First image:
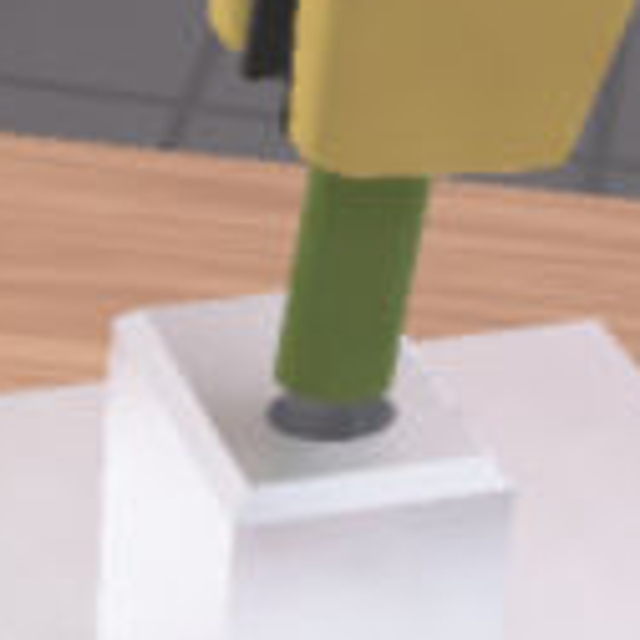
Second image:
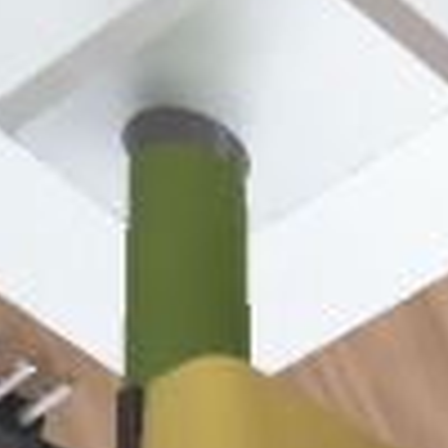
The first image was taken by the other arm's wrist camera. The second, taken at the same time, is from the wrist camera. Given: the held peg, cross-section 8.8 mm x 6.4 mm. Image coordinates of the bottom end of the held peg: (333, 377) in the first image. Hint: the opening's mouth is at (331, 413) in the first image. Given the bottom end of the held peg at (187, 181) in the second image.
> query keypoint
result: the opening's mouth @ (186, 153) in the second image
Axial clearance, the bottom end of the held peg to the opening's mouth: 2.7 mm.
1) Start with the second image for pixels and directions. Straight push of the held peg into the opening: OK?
No. Tilt the held peg's tail end 5 deg toward the camera, pivoting on its leading end. Then slide it straight in.

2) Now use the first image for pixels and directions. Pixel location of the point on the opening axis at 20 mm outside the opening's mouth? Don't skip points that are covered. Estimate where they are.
(350, 161)

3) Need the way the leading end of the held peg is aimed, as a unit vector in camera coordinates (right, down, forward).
[-0.11, 0.91, 0.39]

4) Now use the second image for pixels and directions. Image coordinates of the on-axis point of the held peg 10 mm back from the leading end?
(187, 306)

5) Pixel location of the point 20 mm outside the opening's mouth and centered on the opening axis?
(175, 389)

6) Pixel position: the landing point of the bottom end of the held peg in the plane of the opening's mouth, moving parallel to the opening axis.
(189, 151)

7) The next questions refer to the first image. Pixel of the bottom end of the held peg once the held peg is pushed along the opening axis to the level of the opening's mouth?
(330, 411)
